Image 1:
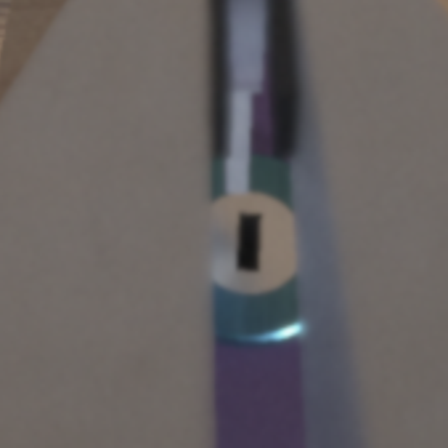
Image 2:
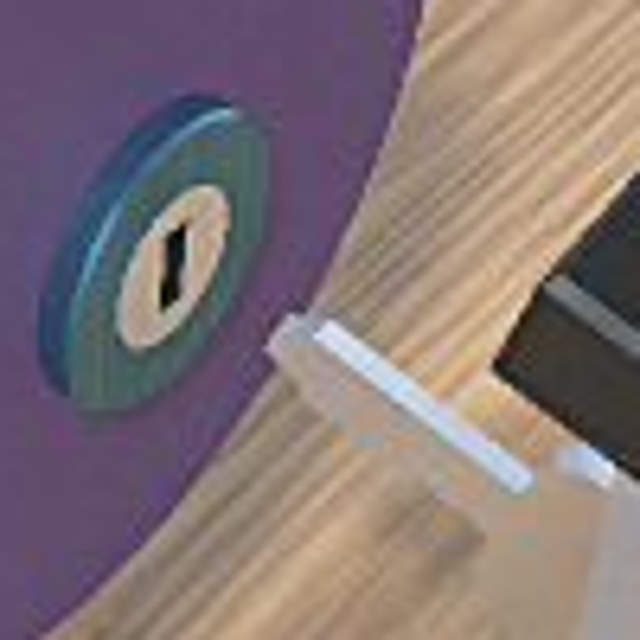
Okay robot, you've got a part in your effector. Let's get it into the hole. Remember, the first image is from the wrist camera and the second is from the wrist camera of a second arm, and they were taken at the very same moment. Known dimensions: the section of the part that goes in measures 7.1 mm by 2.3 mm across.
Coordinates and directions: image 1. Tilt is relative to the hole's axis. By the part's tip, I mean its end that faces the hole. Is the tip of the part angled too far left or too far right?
Too far right

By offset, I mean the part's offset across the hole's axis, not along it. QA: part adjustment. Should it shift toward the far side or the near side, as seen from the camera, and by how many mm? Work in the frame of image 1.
Near side, 3 mm

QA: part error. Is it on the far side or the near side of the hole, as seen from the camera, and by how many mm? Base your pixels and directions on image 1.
Far side, 3 mm

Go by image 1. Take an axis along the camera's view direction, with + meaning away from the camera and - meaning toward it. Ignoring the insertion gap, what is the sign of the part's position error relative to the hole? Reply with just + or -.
+

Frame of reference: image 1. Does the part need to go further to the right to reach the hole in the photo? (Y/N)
Y

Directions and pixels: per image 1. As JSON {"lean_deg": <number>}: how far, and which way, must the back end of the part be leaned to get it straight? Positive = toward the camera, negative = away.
{"lean_deg": 14}

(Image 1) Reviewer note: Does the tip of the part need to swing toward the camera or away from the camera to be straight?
The tip needs to swing 14° away from the camera.
